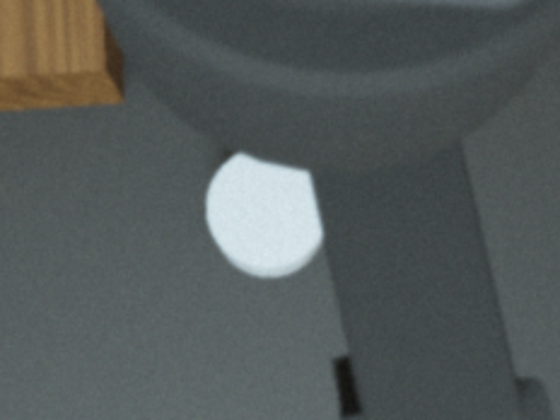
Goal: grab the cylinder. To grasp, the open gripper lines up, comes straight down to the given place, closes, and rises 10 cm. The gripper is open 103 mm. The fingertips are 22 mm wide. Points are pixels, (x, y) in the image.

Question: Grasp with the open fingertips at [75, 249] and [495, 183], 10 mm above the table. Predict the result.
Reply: It's held firmly, and lifts cleanly.
